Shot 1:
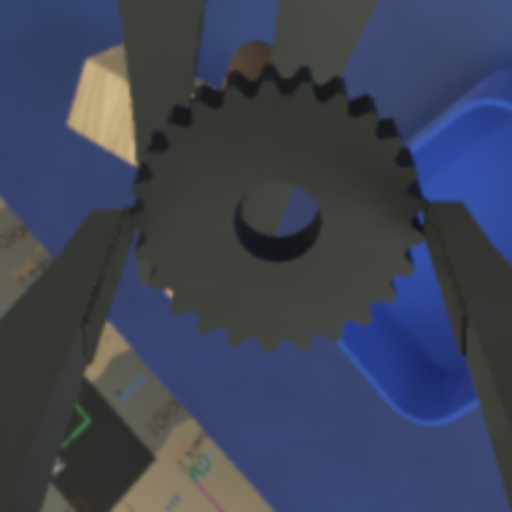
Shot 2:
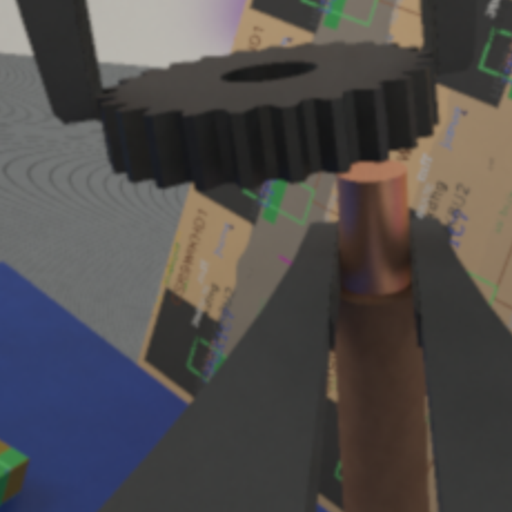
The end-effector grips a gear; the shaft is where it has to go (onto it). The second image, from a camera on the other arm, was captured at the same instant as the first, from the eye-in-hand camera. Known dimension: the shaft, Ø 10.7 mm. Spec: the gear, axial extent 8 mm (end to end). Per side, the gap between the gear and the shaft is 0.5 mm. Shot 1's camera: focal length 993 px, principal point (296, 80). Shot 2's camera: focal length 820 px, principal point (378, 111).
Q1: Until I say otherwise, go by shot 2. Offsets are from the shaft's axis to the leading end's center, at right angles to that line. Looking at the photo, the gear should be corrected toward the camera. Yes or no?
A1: No
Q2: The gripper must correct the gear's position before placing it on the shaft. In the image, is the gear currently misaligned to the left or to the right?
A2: To the left
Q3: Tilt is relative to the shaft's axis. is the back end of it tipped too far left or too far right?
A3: left
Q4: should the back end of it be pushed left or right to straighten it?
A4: right
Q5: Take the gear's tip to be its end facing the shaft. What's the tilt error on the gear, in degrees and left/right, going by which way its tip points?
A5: 3° right
